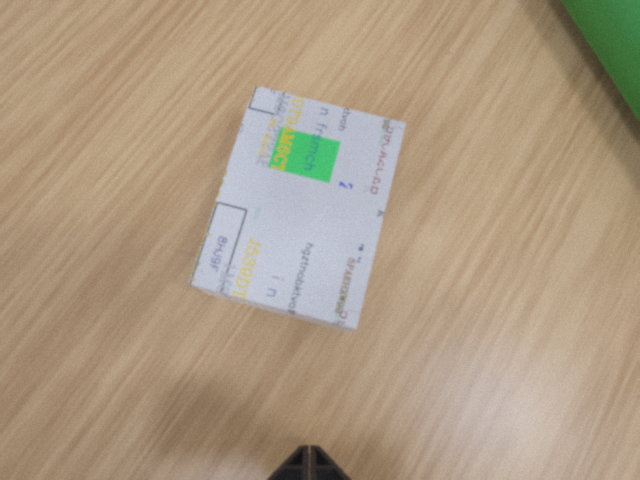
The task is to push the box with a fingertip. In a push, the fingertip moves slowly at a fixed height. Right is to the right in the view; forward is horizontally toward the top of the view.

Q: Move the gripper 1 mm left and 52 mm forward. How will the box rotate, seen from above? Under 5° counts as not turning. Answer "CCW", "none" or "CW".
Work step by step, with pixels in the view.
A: The push goes from (309, 456) to (307, 282).
In the view, it goes mostly up.
The center of mass is at (302, 211). Projected to the push's height, it's at (303, 215).
The push's line passes through the center of mass.
Pushing up, through the center of mass, slides it with almost no turn.
Answer: none
